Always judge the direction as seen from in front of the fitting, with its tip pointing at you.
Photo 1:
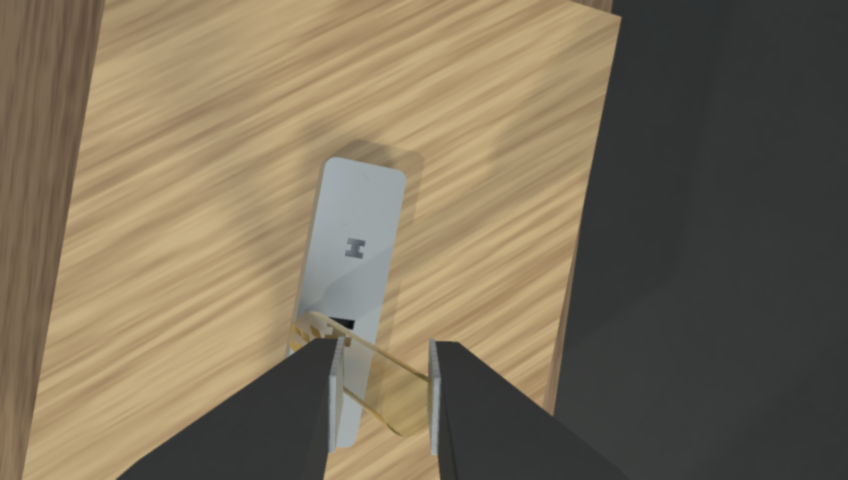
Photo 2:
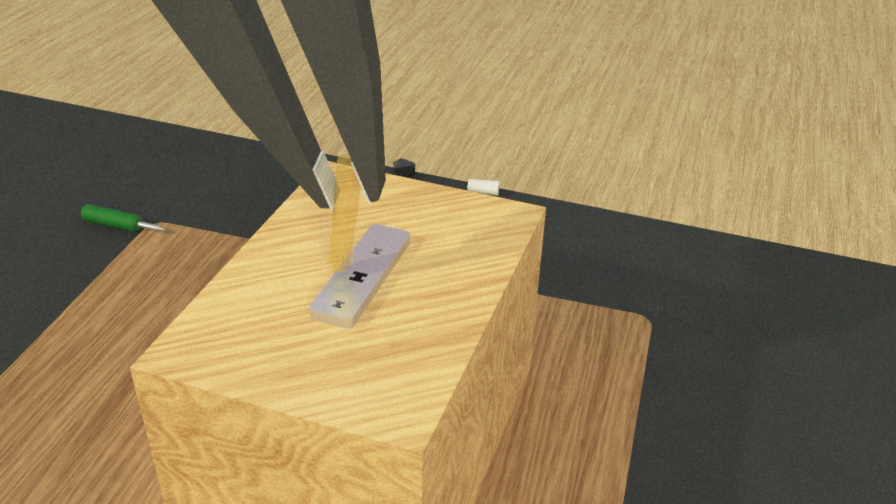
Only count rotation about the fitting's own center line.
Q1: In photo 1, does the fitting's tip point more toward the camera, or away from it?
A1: away
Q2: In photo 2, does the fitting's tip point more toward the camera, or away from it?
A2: away
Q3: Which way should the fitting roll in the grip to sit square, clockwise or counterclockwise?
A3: counterclockwise
